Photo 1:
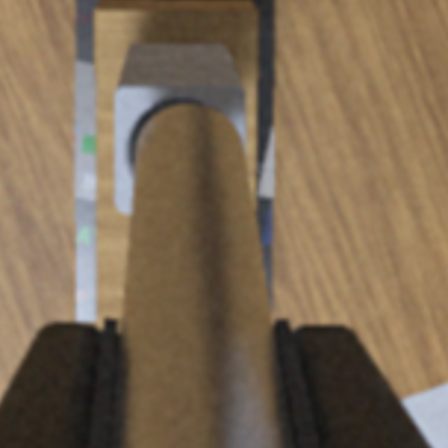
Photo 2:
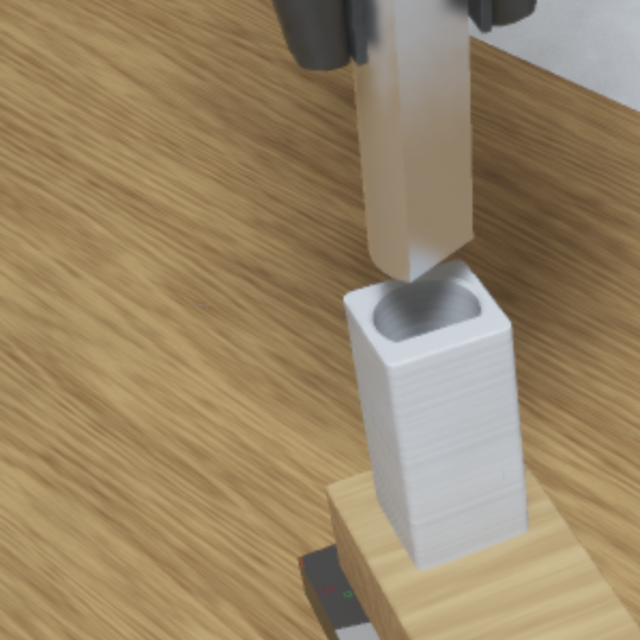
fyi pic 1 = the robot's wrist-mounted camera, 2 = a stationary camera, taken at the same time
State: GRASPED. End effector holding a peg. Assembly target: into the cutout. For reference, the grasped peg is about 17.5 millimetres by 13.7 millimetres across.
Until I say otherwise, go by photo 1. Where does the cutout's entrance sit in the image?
(180, 150)
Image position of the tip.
(190, 154)
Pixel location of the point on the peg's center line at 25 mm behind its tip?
(193, 236)
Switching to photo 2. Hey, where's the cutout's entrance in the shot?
(426, 309)
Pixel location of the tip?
(421, 244)
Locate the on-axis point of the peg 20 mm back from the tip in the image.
(416, 156)
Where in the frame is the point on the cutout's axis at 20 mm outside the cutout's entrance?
(414, 213)
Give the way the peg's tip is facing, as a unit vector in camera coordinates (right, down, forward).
[-0.08, 0.64, 0.76]
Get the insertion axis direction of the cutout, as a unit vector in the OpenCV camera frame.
[0.00, 0.77, 0.64]
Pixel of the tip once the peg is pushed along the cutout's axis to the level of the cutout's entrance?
(428, 299)
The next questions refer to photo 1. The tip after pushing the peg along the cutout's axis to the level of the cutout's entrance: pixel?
(188, 136)
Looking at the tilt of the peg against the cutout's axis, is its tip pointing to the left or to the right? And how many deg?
1 deg right
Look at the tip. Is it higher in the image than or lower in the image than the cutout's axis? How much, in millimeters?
2 mm higher
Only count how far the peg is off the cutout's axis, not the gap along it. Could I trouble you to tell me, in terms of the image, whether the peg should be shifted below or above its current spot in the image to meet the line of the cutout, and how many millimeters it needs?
Below, 2 mm
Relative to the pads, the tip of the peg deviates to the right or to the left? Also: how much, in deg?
1 deg right
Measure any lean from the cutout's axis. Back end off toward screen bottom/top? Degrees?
Toward screen bottom, 11°
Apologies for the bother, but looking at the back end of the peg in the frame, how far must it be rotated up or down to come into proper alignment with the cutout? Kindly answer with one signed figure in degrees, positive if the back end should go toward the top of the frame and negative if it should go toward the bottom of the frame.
+11°
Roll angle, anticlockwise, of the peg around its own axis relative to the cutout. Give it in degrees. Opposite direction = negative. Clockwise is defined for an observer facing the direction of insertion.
21
